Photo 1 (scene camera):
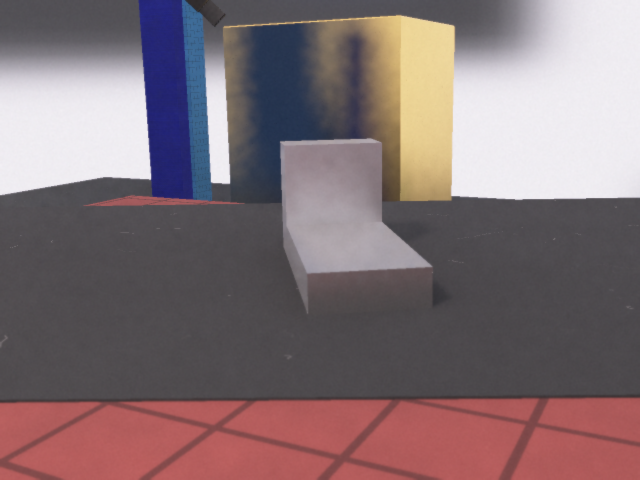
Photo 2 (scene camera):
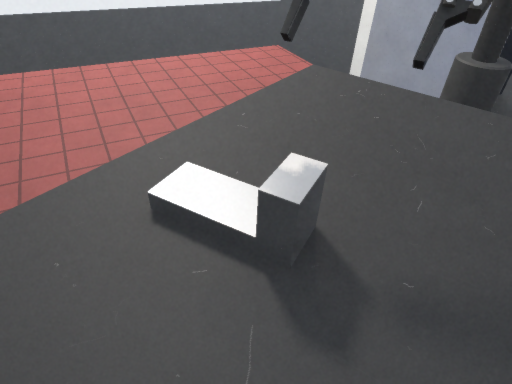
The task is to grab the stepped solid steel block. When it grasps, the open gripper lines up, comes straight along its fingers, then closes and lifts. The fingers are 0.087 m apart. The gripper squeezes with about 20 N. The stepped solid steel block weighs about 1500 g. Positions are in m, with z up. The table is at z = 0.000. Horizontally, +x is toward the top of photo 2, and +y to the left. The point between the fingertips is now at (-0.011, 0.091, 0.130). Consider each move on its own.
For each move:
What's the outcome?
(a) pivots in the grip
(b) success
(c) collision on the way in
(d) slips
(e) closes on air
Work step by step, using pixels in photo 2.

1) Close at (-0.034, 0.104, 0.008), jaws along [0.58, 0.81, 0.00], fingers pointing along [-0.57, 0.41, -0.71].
Open fingertips: (265, 189) and (356, 231)
Their height above the table: 0.008 m
Way in: clear.
Between the pads: nothing. They close 0.003 m to the side of it.
Answer: e

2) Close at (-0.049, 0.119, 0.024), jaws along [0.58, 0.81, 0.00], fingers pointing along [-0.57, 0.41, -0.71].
Open fingertips: (248, 184) and (345, 229)
Their height above the table: 0.024 m
Way in: clear.
The fingers overlap it by 0.025 m from their tips.
Width at the pads: 0.030 m
Once gripped, the pads press on it head-on.
Weight: about 1500 g
Center of mass: (251, 206)
That's more twist than the pads can resist.
Answer: a
